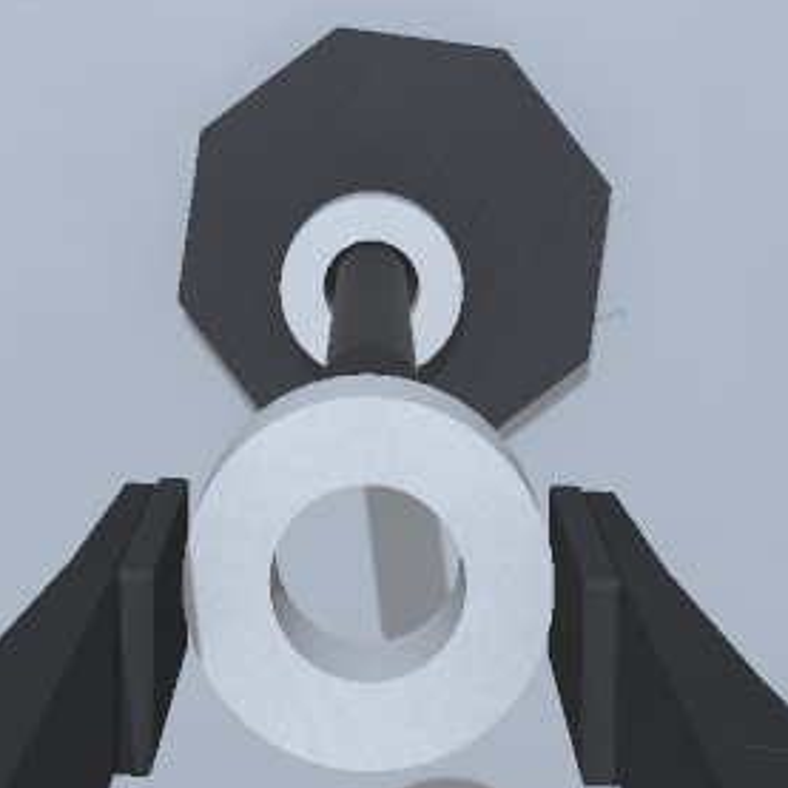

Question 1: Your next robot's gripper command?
It's lined up and straight, so push it straight on.
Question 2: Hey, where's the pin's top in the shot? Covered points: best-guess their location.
x=370, y=392
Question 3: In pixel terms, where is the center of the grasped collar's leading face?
x=368, y=549
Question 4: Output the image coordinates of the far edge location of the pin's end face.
x=369, y=441
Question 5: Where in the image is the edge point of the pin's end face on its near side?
x=370, y=343
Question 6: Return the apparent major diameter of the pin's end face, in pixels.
98 px
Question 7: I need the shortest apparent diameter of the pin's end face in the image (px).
96 px
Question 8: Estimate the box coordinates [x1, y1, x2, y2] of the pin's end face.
[322, 344, 418, 441]
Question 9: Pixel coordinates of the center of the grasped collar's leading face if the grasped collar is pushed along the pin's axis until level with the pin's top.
x=369, y=391
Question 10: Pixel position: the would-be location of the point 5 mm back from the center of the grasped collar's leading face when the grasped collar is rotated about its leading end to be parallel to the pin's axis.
x=367, y=575
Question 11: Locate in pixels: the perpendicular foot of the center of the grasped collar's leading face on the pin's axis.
x=368, y=550
